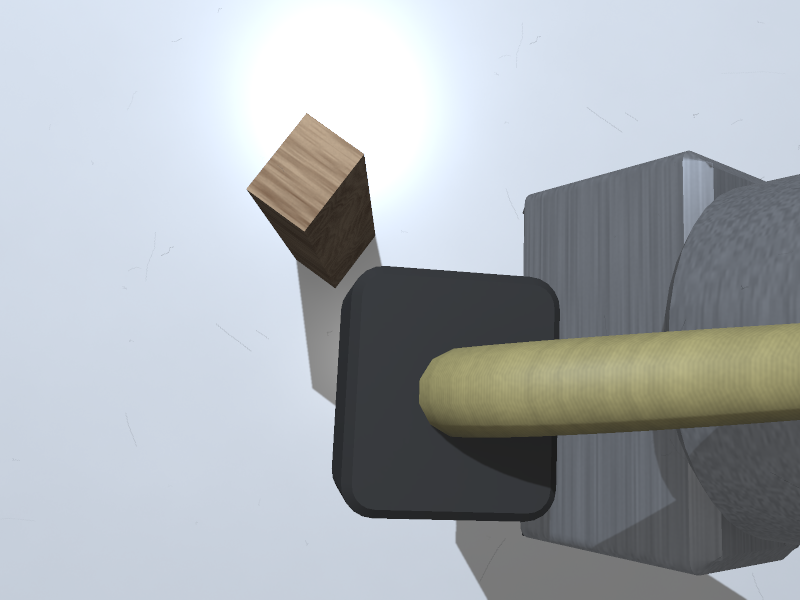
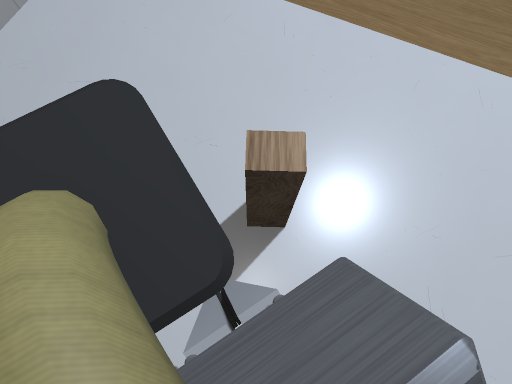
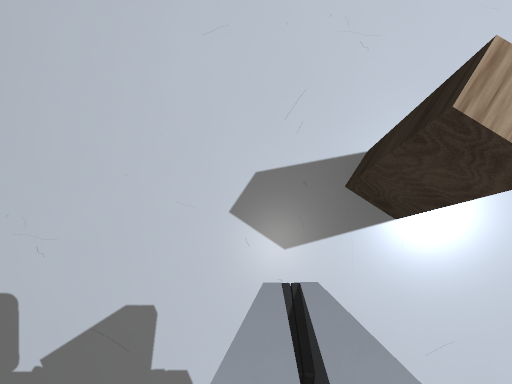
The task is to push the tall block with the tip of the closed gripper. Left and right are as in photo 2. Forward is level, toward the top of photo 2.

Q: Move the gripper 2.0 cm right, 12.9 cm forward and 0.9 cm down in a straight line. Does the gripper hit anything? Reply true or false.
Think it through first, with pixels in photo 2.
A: Path of the gripper's tip: (220, 291) to (260, 84)
Height above the table: 11.9 cm to 11.0 cm
After 5.9 cm, a finger hits the tall block at (249, 173).
Answer: true
